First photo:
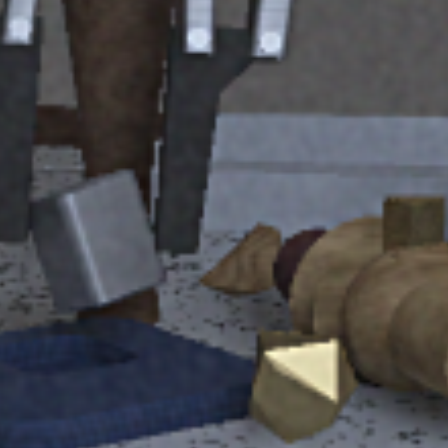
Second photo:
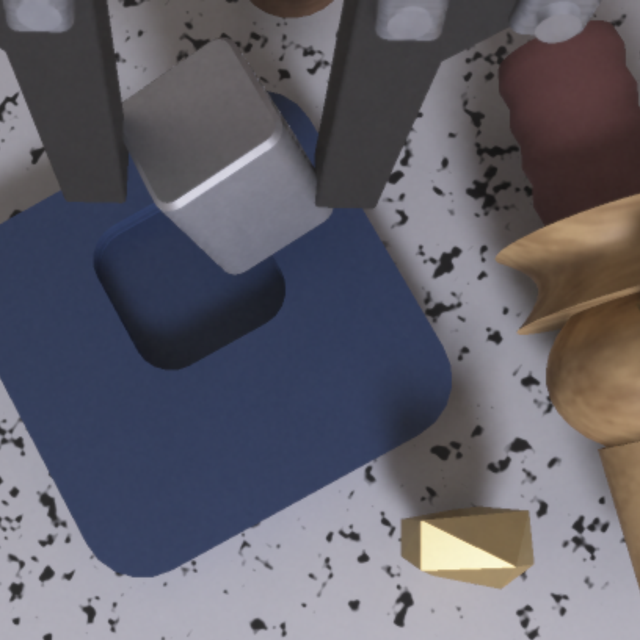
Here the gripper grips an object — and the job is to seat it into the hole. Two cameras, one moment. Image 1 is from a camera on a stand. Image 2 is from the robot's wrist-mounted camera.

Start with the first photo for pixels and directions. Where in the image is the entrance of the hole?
[59, 354]
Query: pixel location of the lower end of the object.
[112, 297]
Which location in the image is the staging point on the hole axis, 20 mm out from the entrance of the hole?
[58, 263]
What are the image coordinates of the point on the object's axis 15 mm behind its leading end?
[91, 232]
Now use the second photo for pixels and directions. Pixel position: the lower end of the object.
[258, 199]
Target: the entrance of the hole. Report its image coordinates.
[188, 273]
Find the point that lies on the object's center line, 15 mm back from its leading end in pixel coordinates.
[222, 156]
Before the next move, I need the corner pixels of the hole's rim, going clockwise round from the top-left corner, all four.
[79, 244], [221, 165], [300, 304], [155, 384]
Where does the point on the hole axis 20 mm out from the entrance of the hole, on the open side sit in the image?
[172, 244]
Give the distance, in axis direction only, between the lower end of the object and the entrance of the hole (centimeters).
0.99
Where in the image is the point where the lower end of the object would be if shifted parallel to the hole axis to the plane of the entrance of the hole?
[261, 217]
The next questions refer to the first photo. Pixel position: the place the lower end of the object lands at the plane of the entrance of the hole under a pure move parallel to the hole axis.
[112, 341]
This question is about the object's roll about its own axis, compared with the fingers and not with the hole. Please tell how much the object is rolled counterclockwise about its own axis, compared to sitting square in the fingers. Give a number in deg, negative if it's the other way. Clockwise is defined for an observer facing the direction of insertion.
27
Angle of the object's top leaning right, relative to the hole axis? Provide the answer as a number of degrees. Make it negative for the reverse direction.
-18
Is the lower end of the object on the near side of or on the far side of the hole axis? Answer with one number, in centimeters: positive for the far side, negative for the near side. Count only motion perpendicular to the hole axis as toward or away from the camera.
1.03
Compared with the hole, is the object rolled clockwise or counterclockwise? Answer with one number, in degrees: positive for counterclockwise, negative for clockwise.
-1
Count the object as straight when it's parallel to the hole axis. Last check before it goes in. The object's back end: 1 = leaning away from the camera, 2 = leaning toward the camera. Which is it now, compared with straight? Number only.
1
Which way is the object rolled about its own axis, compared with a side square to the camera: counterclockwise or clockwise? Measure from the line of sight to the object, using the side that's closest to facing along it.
counterclockwise
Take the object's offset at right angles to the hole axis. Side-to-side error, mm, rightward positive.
11.4 mm
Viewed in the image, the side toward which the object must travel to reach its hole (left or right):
Left
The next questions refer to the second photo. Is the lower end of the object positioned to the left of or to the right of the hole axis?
right
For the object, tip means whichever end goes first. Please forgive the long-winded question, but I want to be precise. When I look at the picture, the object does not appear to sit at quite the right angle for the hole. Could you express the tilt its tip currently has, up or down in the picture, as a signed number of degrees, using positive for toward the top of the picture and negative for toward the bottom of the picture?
-9°
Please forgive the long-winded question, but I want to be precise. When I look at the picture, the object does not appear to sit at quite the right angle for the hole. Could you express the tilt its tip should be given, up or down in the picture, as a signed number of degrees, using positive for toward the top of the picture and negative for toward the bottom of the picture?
+9°
